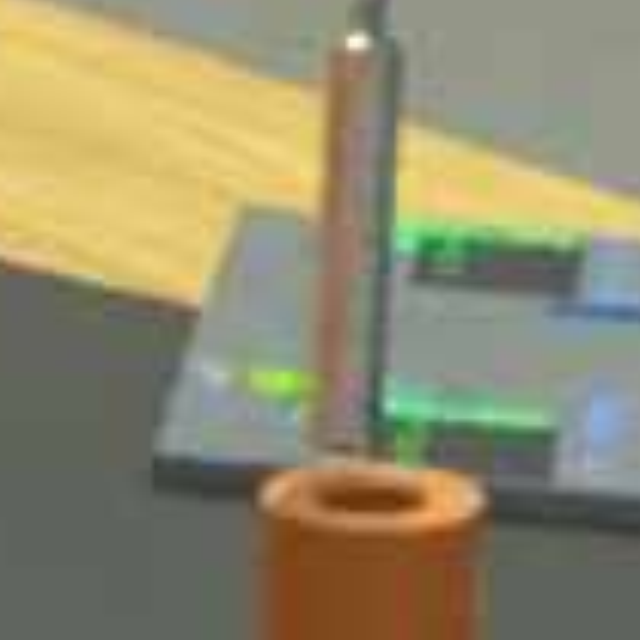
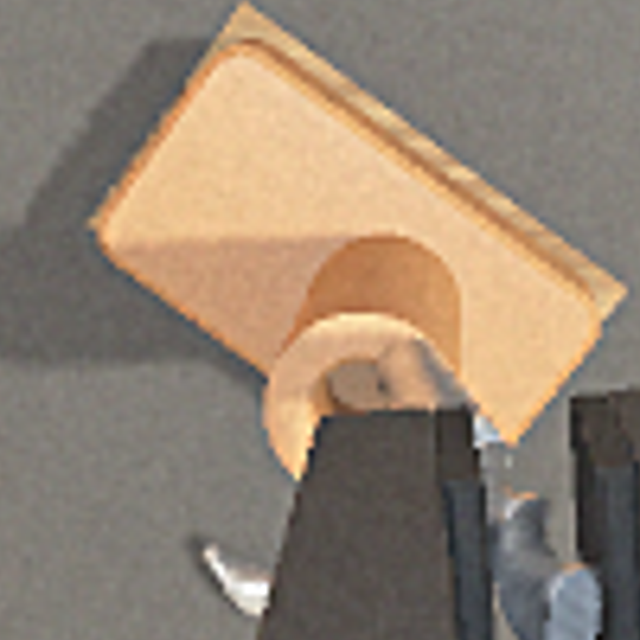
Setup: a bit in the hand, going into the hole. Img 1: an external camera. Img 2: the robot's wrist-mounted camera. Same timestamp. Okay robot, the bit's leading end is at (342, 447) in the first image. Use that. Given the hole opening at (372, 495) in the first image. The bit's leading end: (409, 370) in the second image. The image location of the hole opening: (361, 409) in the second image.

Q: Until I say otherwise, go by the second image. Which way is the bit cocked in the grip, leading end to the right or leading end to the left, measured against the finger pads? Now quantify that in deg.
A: 6 deg left
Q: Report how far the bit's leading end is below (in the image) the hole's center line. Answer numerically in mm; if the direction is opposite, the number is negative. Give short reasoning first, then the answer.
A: Leading end at (409, 370), hole at (361, 409)
Gap along the axis ≈ 2.1 mm
Pushed straight in, it lands at (410, 365)
Its miss has a component of 44.7 px toward the top of the picture
Scale that way ≈ 11.86 px/mm
Offset = 44.7 / 11.86 = 3.8 mm
Final answer: -3.8
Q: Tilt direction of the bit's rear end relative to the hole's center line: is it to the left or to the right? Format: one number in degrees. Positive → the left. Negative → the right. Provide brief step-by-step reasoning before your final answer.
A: Leading end at (409, 370)
50 mm back along its center line: (515, 534)
If it were straight, that would be at (386, 543)
The difference has a component of 128.7 px to the right
At about 17.34 px/mm, that's 128.7 / 17.34 = 7.4 mm
Its rear end leans asin(7.4 / 50) = 9° that way, so its leading end points to the left
Final answer: -9
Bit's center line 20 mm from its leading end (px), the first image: (358, 175)
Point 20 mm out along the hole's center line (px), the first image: (378, 228)
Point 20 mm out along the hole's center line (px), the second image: (348, 468)
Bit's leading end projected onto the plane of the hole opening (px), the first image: (341, 474)
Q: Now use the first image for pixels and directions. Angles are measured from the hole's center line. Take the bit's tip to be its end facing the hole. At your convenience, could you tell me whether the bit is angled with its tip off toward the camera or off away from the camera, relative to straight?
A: Toward
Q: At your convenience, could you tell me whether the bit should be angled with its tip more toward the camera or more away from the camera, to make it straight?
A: Away
